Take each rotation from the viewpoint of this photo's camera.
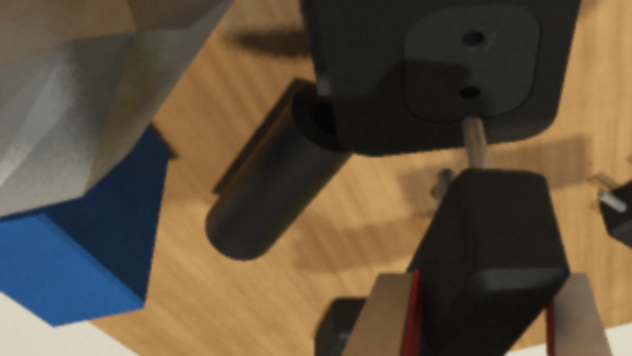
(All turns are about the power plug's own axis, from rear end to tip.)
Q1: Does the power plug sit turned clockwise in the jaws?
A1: yes
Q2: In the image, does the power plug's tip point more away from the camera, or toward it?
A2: away
